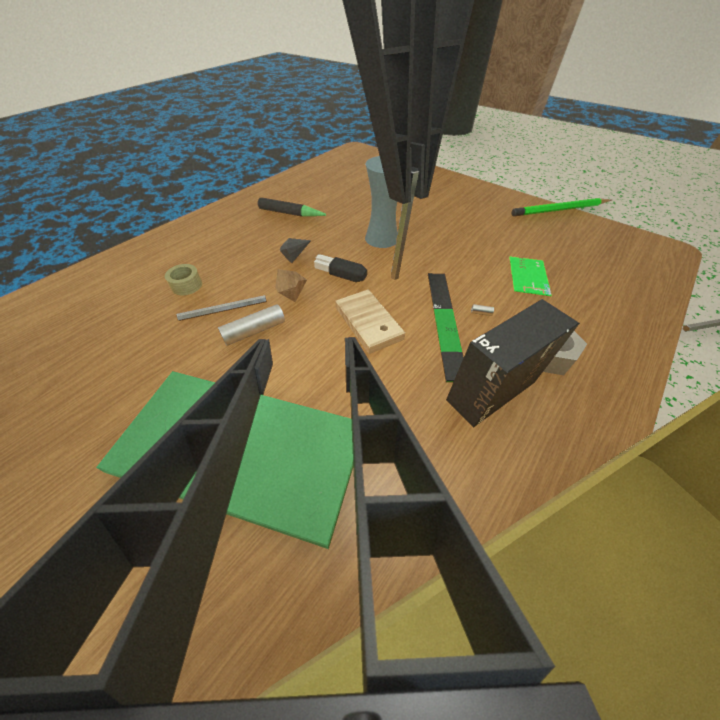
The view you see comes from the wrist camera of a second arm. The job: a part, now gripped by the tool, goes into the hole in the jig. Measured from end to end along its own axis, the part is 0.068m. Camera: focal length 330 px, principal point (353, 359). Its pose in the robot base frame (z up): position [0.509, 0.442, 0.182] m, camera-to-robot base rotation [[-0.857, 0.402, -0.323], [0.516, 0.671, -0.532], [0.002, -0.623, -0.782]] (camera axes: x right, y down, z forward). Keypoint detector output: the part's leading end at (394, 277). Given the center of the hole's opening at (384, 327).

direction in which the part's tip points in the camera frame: [-0.03, 0.54, 0.84]
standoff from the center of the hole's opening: 39.1 mm
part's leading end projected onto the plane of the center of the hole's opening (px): (389, 320)
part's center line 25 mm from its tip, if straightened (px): (398, 242)
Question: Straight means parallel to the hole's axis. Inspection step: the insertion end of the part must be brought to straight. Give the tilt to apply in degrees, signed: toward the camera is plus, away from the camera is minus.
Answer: 5°
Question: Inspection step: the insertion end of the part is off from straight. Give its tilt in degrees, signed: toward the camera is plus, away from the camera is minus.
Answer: -5°
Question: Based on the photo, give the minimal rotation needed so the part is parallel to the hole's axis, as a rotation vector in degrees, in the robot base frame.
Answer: [6, -2, 0]
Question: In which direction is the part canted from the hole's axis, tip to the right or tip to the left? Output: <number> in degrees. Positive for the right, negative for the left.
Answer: -2
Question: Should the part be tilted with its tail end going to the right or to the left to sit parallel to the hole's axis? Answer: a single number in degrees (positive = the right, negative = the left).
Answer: -2
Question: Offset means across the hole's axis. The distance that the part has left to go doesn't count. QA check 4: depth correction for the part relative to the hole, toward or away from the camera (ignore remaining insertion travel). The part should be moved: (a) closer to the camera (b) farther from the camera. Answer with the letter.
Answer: a
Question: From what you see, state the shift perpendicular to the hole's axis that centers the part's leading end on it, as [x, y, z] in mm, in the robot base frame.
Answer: [7.4, 4.1, 0.0]
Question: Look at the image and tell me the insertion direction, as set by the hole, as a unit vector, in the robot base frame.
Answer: [0.00, 0.00, -1.00]
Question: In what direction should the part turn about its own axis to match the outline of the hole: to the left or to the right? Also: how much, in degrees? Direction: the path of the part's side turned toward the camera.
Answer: Unclear from this view: somewhere between 10° left and 31° right. A closer look or another angle would help.
